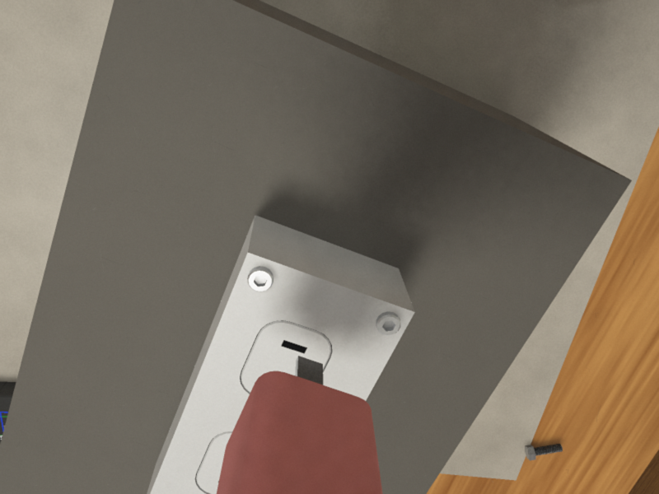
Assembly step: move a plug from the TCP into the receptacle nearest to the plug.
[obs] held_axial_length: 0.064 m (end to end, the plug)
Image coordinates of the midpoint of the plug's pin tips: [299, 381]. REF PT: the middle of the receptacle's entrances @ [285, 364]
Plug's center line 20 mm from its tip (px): [296, 441]
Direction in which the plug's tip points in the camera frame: [-0.02, -0.41, 0.91]
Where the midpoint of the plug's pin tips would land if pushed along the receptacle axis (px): [299, 337]
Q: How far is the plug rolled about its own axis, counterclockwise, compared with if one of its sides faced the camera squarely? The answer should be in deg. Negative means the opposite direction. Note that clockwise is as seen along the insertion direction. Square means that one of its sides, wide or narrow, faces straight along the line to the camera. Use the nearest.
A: -20
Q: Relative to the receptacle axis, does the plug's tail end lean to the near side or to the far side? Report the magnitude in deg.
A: 0°
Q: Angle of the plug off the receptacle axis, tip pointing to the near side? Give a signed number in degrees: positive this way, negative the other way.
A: 0
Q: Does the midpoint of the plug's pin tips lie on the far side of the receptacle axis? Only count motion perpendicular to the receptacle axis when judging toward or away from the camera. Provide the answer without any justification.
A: No
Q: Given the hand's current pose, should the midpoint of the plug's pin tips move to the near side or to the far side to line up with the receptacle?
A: Far side
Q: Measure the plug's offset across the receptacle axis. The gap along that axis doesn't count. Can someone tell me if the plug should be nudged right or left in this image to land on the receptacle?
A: It should be nudged left.
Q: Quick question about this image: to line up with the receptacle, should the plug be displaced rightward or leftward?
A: It should be displaced leftward.
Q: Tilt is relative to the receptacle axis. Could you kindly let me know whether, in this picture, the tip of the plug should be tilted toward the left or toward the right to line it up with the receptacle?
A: The tip should be tilted toward the left.
